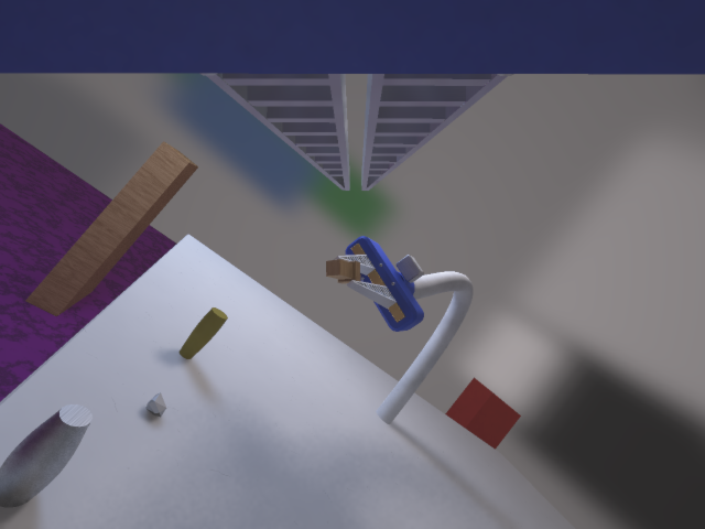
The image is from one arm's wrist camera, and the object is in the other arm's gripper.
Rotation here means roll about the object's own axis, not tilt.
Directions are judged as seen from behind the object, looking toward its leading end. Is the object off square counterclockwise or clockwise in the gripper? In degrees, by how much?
counterclockwise, 31 degrees
